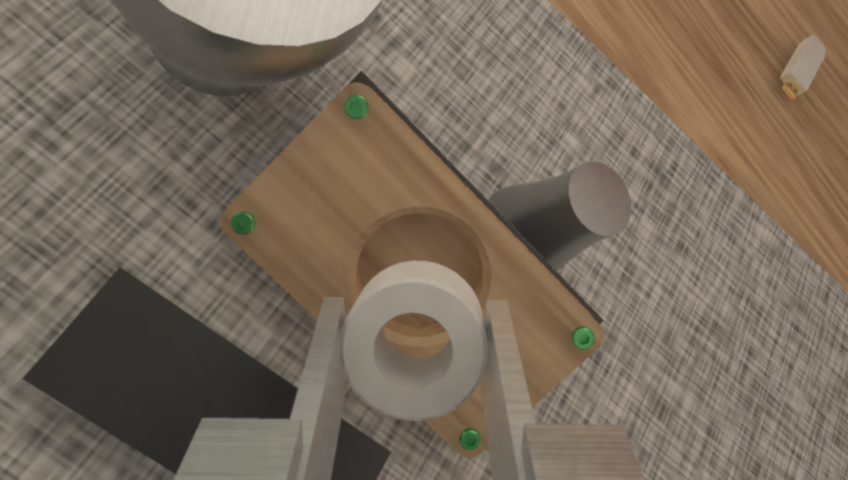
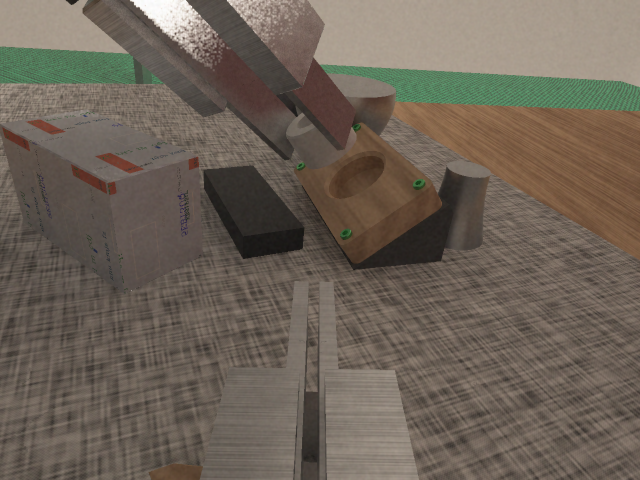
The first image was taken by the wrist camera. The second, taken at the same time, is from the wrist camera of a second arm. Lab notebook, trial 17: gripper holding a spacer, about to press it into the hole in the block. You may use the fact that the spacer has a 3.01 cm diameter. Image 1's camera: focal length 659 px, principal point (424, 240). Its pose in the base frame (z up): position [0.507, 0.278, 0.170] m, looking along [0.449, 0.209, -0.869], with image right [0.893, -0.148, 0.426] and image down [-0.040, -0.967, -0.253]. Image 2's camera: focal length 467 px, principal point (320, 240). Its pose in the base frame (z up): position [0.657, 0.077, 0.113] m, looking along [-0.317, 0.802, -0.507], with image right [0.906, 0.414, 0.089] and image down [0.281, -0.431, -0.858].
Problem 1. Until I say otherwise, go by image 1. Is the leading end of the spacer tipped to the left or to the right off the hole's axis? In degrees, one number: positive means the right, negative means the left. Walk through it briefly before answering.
Leading end at (418, 324)
10 mm back along its center line: (415, 337)
If it were straight, that would be at (417, 339)
The difference has a component of 2.2 px to the left
At about 4.64 px/mm, that's 2.2 / 4.64 = 0.5 mm
Its back end leans asin(0.5 / 10) = 3° that way, so its leading end points to the right
Answer: +3

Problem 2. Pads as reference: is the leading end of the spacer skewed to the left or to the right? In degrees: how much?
right, 3°

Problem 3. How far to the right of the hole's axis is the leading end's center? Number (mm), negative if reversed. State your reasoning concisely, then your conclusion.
Leading end at (418, 324), hole at (419, 278)
Gap along the axis ≈ 22.2 mm
Pushed straight in, it lands at (418, 298)
Its miss has a component of 1.2 px to the left
Scale that way ≈ 3.81 px/mm
Offset = 1.2 / 3.81 = 0.3 mm
Answer: -0.3

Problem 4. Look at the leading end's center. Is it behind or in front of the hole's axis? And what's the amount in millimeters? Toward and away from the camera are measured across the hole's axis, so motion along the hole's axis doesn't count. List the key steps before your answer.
Image 1: leading end at (418, 324), hole at (419, 278)
Image 2: leading end at (330, 149), hole at (354, 174)
Let g be the gap along the axis, d the offset away from image 1's camera, and s the offset to the right in image 1
s ≈ -0.3 mm
In image 1 it looks 10.8 mm out along the axis: 0.25 g + 0.97 d = 10.8
In image 2 it looks 16.9 mm out along the axis: 0.85 g - 0.4 d - 0.33 s = 16.9
Solving: g = 22.3 mm, d = 5.4 mm
Answer: behind, 5.4 mm
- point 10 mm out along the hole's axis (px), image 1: (419, 287)
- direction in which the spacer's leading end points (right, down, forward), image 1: [0.04, -0.14, 0.99]
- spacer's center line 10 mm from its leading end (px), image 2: (320, 134)
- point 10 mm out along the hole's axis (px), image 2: (345, 160)
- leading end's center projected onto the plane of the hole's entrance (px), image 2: (350, 181)
